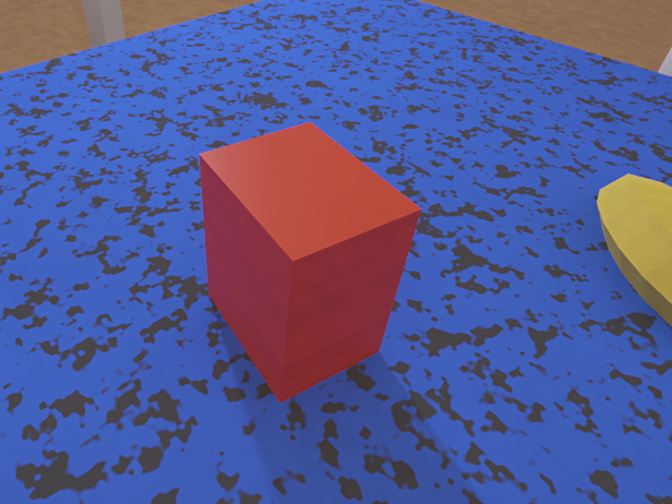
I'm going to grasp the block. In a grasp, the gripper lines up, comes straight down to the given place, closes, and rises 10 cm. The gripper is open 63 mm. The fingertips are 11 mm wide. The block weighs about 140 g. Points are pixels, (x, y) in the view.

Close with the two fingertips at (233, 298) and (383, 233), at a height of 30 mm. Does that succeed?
Yes
